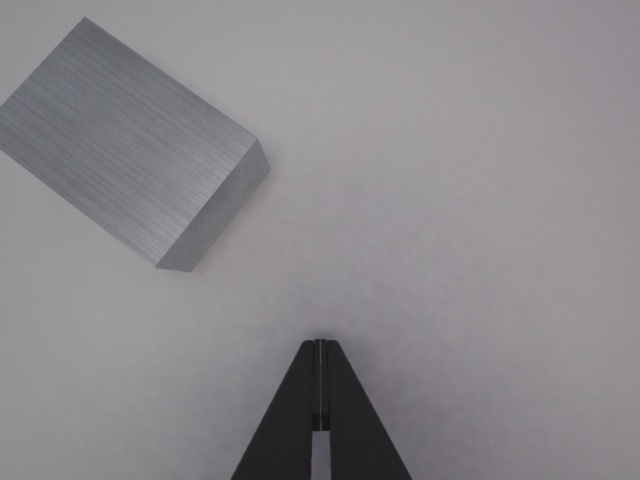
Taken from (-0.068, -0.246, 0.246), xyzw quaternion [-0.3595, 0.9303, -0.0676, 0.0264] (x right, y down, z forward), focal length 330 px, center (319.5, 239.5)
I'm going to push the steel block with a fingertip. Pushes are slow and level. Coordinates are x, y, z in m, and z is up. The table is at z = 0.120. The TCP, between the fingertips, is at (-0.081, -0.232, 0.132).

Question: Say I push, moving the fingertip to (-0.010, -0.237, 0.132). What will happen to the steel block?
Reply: It slides along with almost no turn.
